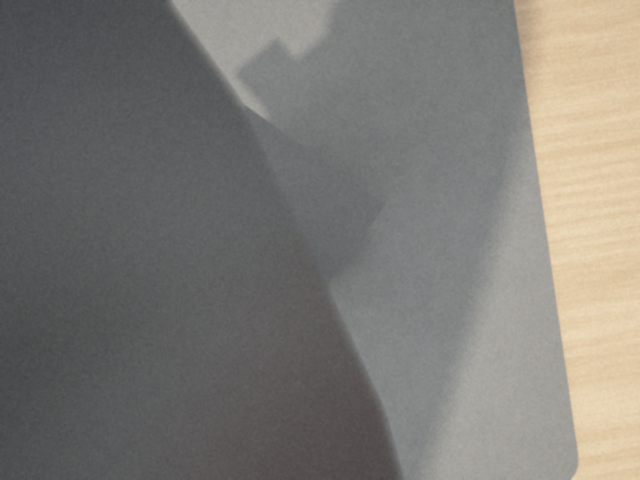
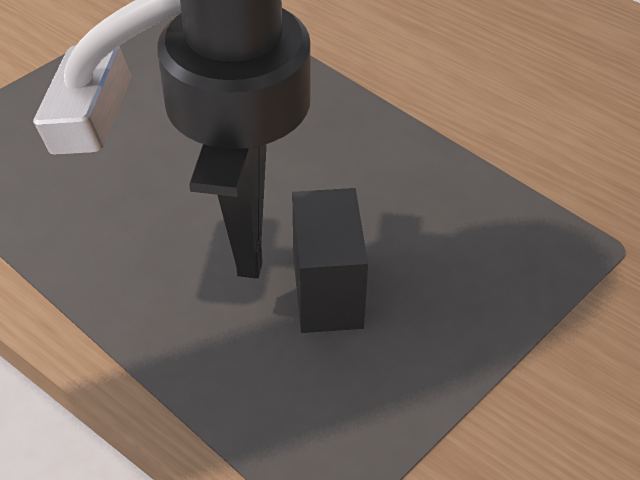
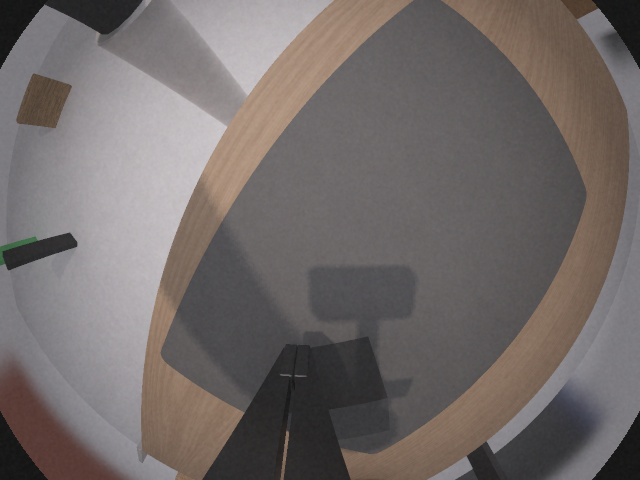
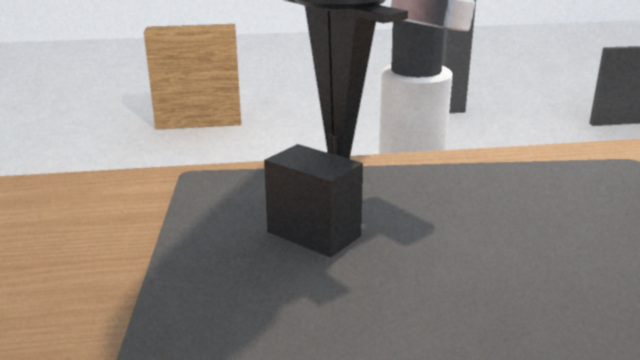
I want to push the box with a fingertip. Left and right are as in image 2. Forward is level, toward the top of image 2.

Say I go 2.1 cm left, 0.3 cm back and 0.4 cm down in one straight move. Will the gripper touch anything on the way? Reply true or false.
false
